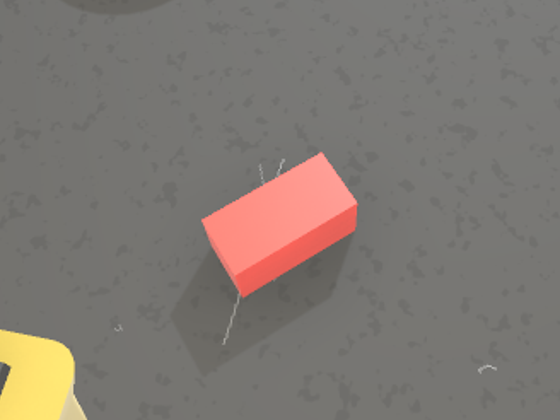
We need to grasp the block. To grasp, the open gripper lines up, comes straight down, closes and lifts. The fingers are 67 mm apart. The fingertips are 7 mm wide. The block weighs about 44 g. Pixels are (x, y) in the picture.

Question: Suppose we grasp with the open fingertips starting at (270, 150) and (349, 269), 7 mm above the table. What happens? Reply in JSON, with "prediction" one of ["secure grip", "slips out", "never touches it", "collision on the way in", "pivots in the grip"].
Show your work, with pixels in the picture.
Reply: Way in: clear.
The fingers overlap it by 24 mm from their tips.
Width at the pads: 27 mm
Once gripped, the pads press on it head-on.
Weight: about 44 g
Center of mass: (282, 225), 15 mm horizontally from the middle of where it's gripped
The pads can hold that.
Answer: {"prediction": "secure grip"}
